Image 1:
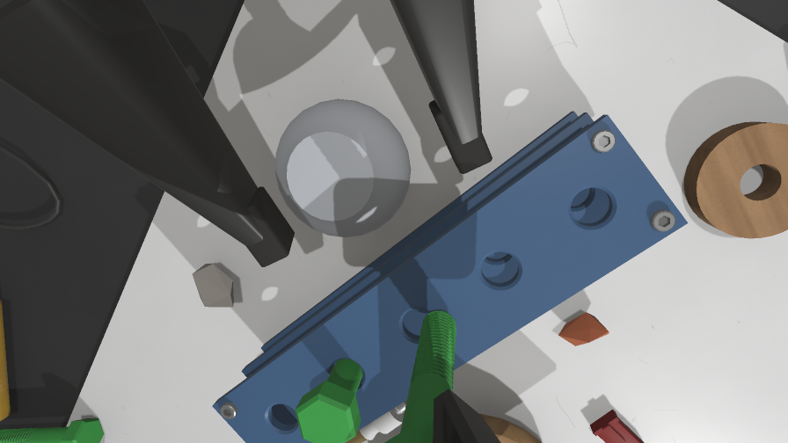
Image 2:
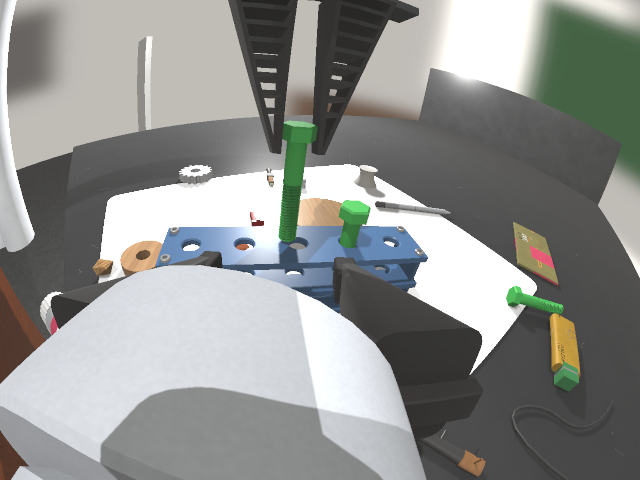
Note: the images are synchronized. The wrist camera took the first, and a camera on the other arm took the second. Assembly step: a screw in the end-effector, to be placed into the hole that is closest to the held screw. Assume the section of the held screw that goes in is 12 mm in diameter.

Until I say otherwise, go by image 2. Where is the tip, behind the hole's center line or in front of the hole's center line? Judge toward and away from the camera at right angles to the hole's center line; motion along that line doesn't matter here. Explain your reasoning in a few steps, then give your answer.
Image 2: tip at (287,237), hole at (298,242)
Image 1: tip at (439,325), hole at (418,325)
Let g be the gap along the axis, d the offset away from image 2's camera, and s the offset to the right in image 2
s ≈ -7.6 mm
In image 2 it looks 2.8 mm out along the axis: 0.82 g + 0.57 d + 0.01 s = 2.8
In image 1 it looks 7.0 mm across the axis (right is positive): 0.62 d - 0.79 s = 7.0
Solving: g = 2.4 mm, d = 1.6 mm
Final answer: Behind

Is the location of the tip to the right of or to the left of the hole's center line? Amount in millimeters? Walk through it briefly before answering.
Tip at (287,237), hole at (298,242)
Gap along the axis ≈ 2.5 mm
Pushed straight in, it lands at (286,240)
Its miss has a component of 11.3 px to the left
Scale that way ≈ 1.49 px/mm
Offset = 11.3 / 1.49 = 7.6 mm
Final answer: Left, 7.6 mm
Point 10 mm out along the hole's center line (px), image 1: (415,339)
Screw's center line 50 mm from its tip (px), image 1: (427,418)
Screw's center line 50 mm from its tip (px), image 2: (294,165)
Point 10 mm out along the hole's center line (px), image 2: (299,230)
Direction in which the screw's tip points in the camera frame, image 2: [-0.14, 0.82, 0.55]
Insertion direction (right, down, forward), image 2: [-0.14, 0.82, 0.55]
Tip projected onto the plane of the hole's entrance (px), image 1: (439,321)
